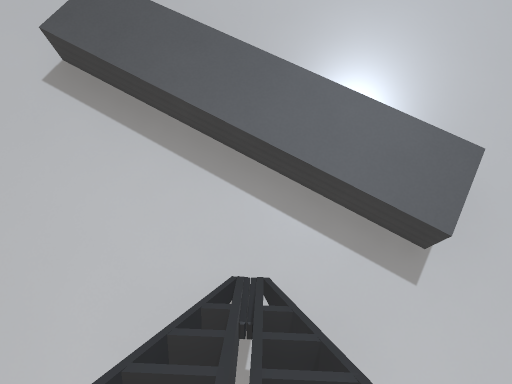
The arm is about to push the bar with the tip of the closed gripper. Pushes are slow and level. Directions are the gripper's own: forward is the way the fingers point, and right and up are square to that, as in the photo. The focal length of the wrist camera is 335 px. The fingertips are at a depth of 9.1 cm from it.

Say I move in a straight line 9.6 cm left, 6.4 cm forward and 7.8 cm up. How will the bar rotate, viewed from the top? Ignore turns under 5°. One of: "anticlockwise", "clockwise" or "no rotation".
no rotation

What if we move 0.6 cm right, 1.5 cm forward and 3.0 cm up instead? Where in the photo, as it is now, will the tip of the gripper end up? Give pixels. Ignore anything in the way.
[274, 165]

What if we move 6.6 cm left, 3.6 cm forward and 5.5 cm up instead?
[61, 71]
